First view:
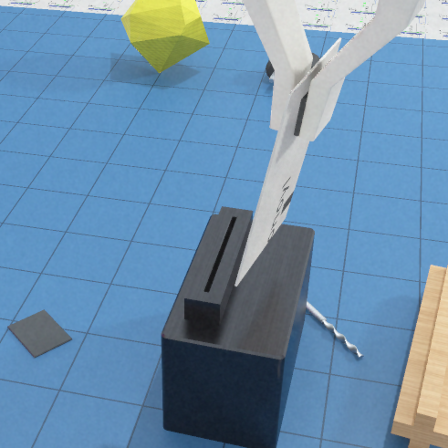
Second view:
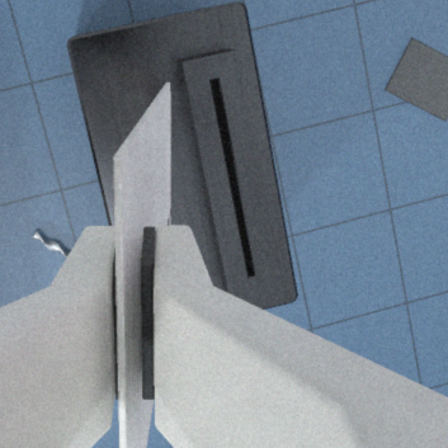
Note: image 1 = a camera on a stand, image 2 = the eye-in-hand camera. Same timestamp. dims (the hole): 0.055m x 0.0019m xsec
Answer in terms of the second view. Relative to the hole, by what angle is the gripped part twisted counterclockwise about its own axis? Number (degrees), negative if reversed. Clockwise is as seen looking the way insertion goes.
-11
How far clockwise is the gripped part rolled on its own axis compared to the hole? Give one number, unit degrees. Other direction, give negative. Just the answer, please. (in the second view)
11
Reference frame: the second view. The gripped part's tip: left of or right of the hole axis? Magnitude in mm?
18.1 mm left
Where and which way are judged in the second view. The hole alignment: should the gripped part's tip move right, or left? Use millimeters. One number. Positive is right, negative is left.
18.1
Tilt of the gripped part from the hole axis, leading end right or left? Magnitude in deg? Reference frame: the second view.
10° right
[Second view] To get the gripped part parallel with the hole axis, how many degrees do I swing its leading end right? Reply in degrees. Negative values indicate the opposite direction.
-10
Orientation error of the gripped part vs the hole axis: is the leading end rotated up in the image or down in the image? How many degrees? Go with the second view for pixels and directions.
1° up
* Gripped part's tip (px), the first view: (261, 250)
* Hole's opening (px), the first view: (221, 251)
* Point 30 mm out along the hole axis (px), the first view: (223, 192)
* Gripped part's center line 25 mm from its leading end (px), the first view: (275, 202)
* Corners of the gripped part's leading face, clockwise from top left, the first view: (282, 219), (284, 219), (237, 285), (235, 284)
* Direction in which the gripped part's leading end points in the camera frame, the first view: [-0.14, 0.76, 0.64]
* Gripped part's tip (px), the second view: (169, 189)
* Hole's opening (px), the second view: (234, 181)
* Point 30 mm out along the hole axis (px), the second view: (261, 213)
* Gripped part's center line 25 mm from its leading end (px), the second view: (161, 219)
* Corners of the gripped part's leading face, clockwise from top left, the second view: (166, 87), (170, 87), (171, 284), (167, 284)
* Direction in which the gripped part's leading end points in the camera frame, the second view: [0.06, -0.19, 0.98]
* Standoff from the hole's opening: 6.8 mm
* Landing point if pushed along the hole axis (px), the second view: (166, 182)
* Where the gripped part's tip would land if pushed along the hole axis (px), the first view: (260, 263)
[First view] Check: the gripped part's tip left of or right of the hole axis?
Right
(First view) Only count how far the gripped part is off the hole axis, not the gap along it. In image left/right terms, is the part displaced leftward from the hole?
No
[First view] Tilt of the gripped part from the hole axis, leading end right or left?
Left
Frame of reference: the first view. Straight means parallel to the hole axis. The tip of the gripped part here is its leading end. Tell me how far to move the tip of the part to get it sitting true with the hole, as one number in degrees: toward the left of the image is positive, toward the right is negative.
-10°
